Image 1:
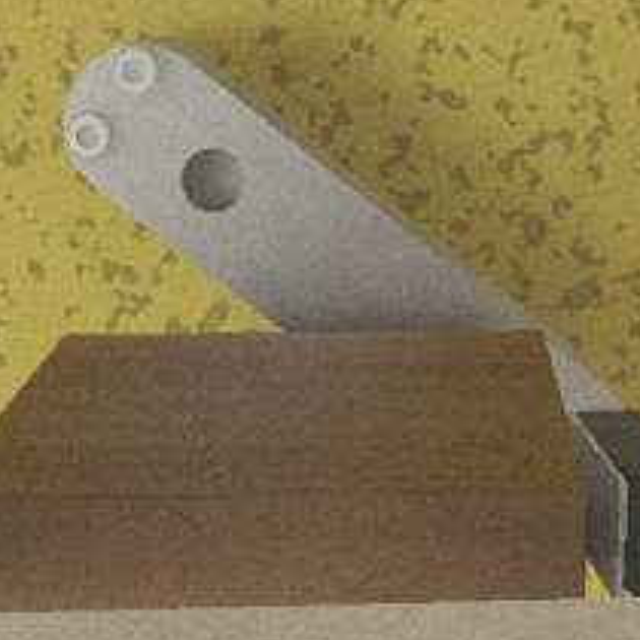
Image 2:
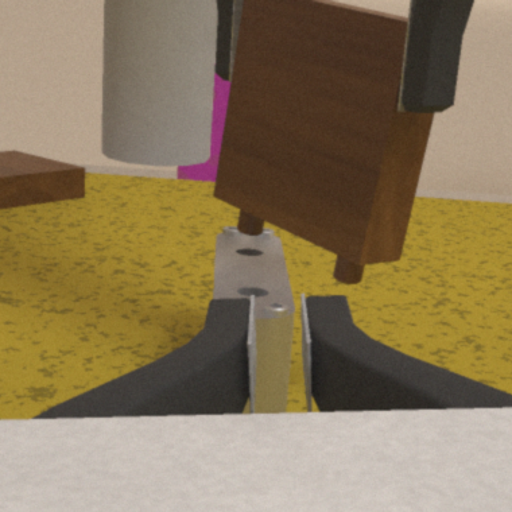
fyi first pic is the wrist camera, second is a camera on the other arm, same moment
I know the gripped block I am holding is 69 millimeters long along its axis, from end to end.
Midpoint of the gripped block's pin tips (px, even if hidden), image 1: [304, 372]
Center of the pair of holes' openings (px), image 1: [335, 274]
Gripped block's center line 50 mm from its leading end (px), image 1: [272, 503]
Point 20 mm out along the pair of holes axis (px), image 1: [343, 302]
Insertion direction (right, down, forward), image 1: [0.04, -0.30, 0.95]
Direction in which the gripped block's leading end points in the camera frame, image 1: [0.14, -0.35, 0.93]
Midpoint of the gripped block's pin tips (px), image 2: [295, 255]
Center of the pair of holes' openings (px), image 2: [251, 270]
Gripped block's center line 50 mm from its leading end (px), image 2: [329, 79]
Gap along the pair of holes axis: 4.2 mm
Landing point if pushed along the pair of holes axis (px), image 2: [294, 269]
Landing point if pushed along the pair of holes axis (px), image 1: [303, 365]
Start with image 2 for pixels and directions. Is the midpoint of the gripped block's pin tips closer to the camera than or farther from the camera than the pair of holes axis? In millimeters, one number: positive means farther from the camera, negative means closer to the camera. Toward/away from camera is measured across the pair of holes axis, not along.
5.2
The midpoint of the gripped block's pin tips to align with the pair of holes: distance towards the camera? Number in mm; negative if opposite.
5.2
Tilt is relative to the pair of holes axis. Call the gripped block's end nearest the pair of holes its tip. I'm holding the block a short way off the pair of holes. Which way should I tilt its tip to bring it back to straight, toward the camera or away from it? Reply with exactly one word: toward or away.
toward
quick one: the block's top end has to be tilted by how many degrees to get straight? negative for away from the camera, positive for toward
-2°
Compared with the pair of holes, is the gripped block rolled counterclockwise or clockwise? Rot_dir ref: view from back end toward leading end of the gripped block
Counterclockwise
